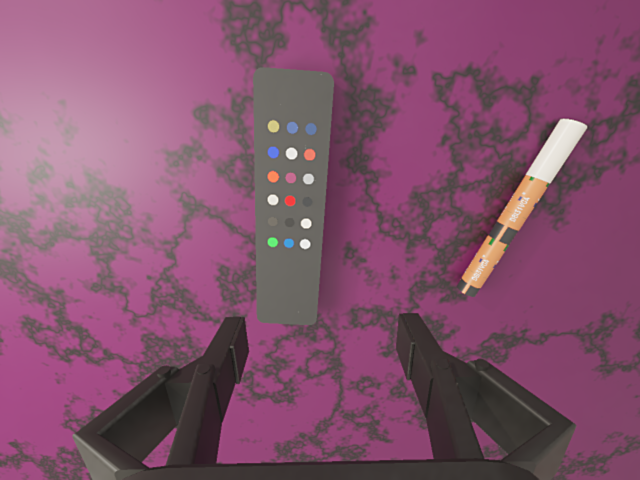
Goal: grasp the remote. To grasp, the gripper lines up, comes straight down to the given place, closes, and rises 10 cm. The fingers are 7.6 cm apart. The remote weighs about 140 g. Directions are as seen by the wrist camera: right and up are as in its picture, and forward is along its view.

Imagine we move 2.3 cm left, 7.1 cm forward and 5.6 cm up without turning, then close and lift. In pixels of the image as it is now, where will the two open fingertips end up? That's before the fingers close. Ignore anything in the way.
(240, 228) and (342, 226)

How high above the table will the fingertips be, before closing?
1.4 cm

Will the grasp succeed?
Yes

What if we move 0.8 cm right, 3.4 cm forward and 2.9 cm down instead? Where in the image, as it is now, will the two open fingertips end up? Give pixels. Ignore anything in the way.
(274, 363) and (396, 360)

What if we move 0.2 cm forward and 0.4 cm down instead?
(248, 340) and (395, 336)

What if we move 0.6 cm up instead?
(247, 322) and (397, 319)

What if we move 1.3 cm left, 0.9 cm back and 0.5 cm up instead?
(214, 330) and (373, 327)
